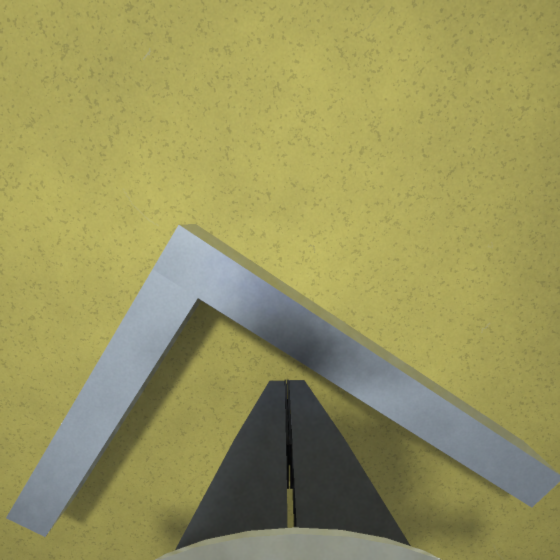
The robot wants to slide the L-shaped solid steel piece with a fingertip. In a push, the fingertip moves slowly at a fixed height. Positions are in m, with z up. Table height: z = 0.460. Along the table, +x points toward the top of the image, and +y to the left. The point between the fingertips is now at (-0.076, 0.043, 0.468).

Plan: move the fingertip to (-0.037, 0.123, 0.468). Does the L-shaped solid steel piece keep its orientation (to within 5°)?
Yes

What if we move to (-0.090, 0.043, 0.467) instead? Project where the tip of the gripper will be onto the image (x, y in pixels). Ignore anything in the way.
(286, 429)

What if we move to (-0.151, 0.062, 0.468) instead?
(242, 552)

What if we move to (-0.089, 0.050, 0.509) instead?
(259, 549)
